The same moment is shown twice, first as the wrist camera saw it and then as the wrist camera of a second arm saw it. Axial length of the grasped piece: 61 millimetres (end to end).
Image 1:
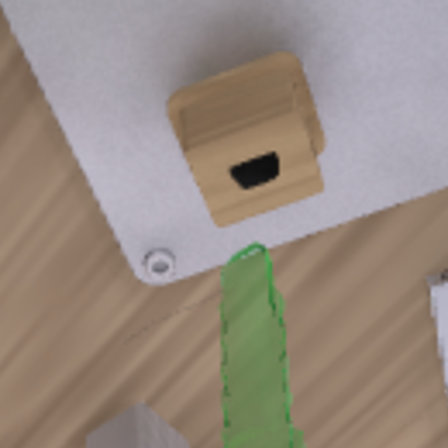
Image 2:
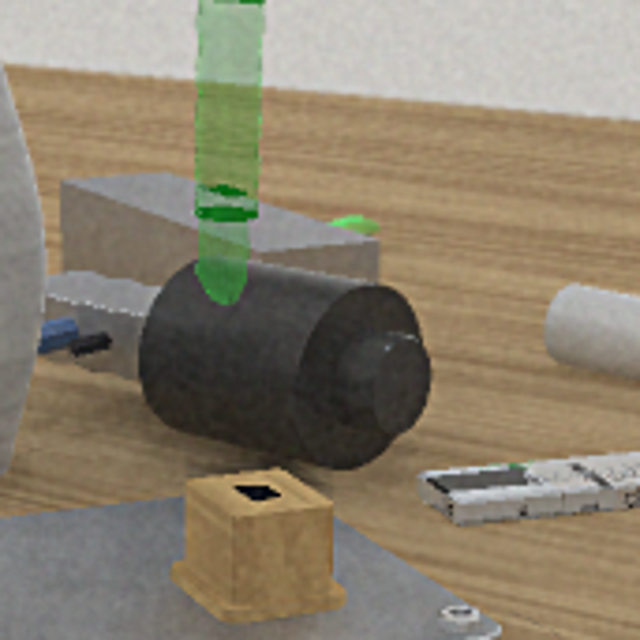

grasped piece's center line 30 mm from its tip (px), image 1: (256, 402)
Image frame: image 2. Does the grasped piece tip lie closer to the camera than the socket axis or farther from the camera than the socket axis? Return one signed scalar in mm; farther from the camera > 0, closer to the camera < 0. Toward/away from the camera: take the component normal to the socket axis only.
-4.6
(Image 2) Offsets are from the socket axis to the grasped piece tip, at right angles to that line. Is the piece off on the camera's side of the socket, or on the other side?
the camera's side
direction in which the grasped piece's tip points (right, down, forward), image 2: [-0.02, 0.90, 0.44]
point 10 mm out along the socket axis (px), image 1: (263, 209)
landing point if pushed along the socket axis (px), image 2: (222, 501)
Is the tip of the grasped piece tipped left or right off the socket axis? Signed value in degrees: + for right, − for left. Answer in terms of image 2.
-1.0
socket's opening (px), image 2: (258, 492)
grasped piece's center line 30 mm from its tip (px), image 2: (229, 67)
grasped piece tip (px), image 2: (224, 300)
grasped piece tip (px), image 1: (249, 253)
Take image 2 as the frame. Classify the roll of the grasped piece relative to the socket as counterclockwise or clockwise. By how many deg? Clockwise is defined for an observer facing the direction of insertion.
counterclockwise, 15.7°
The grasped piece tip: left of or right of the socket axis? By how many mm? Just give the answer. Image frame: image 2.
left, 4.9 mm
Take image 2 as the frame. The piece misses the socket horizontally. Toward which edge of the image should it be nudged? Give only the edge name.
right
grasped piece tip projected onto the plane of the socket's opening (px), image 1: (229, 143)
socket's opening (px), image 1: (256, 172)
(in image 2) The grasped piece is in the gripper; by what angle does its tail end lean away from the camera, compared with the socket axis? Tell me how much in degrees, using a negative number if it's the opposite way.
-4.3
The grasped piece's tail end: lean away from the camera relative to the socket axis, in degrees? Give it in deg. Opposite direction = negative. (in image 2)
-4.3
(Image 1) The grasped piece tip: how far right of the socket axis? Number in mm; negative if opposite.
-3.2
